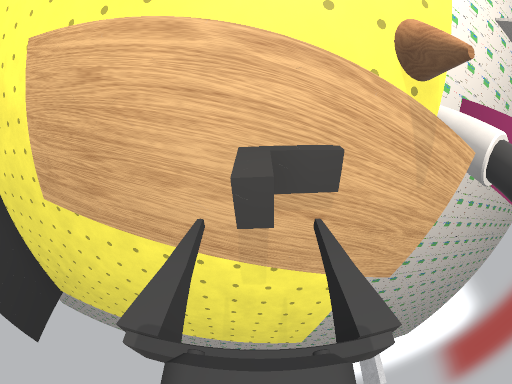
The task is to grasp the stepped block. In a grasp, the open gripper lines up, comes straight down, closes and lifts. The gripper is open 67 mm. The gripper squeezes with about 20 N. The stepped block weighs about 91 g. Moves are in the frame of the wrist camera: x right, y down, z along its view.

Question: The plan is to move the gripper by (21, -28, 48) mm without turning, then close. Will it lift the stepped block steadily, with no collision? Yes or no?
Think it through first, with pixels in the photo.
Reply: Open fingertips: (242, 180) and (321, 180)
Their height above the table: 21 mm
Way in: a finger hits the stepped block at (239, 209).
Answer: No

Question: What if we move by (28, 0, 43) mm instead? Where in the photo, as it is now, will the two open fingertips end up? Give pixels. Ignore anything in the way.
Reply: (251, 215) and (331, 214)

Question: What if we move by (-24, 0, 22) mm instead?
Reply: (181, 217) and (272, 218)
